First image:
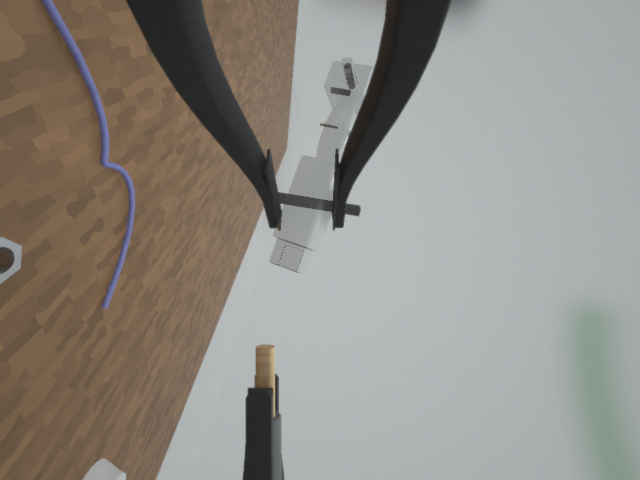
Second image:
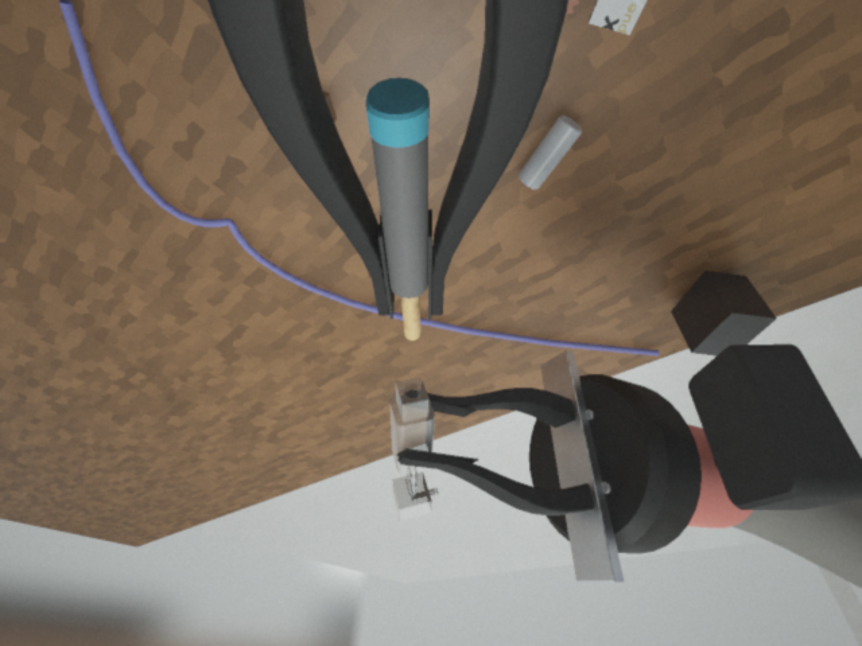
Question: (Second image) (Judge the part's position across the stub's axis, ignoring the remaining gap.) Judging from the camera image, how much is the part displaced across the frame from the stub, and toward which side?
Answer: 1.7 mm toward the left
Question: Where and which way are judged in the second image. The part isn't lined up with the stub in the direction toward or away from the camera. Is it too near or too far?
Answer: Too near
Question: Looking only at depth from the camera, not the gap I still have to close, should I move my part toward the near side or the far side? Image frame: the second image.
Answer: Toward the far side.
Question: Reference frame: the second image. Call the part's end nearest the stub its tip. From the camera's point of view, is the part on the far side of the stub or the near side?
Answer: The near side
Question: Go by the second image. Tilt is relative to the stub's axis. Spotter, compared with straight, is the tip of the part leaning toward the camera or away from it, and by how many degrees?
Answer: Away from the camera, 19.5°
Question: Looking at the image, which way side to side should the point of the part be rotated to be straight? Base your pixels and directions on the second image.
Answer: Left
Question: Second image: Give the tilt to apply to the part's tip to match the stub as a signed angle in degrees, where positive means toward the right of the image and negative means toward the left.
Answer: -3.2°
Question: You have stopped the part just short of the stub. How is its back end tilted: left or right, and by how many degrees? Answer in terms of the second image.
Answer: Left, 3.2°
